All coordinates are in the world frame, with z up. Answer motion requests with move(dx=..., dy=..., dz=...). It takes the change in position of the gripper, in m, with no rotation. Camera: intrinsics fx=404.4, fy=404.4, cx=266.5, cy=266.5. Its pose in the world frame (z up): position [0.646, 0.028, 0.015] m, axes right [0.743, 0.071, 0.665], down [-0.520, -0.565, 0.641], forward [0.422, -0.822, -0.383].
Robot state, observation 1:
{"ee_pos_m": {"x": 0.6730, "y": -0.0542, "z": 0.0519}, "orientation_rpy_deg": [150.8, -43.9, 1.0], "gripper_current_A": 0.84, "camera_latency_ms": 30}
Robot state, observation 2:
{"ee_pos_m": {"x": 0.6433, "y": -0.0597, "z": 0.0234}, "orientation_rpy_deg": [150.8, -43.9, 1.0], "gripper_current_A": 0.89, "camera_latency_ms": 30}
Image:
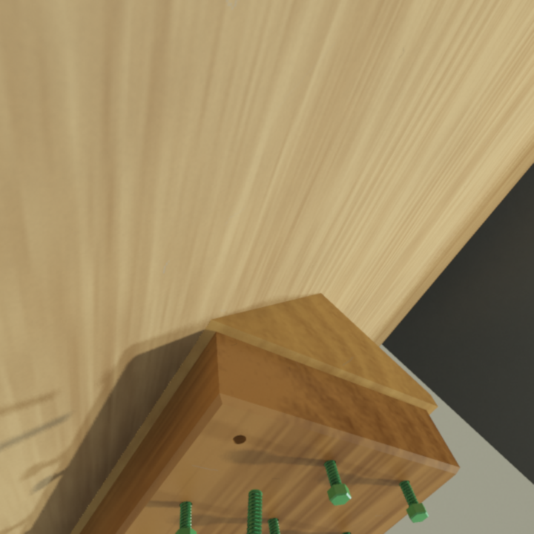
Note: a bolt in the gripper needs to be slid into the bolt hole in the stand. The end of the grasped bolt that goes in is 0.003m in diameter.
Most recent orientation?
[150.8, -43.9, 1.0]
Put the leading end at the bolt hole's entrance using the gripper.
move(dx=0.0047, dy=-0.0039, dz=-0.0108)
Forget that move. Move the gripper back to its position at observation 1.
move(dx=0.0297, dy=0.0055, dz=0.0285)
